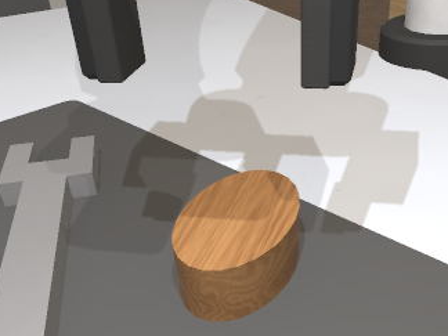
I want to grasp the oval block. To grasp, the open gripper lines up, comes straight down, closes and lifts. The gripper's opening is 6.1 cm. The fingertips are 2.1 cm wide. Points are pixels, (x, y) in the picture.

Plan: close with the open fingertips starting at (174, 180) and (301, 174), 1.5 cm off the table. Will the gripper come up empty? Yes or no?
Yes
